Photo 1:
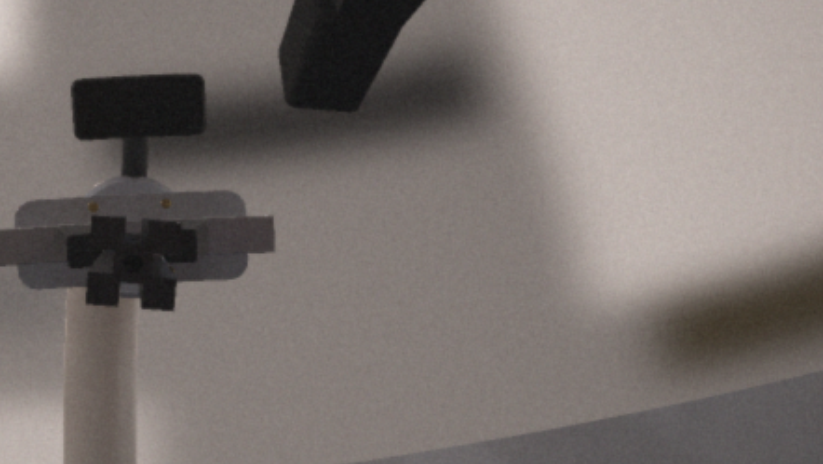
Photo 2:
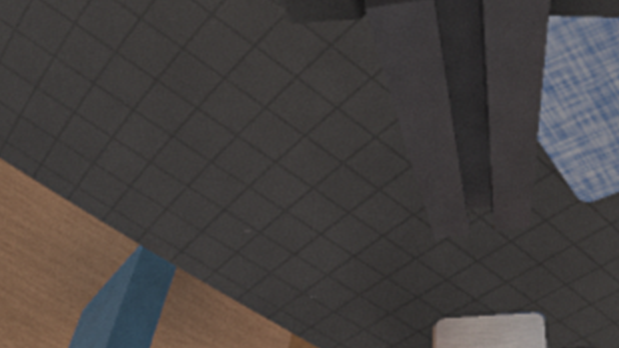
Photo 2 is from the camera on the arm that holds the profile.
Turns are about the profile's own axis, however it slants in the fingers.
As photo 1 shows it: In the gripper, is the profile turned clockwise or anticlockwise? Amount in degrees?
8° clockwise
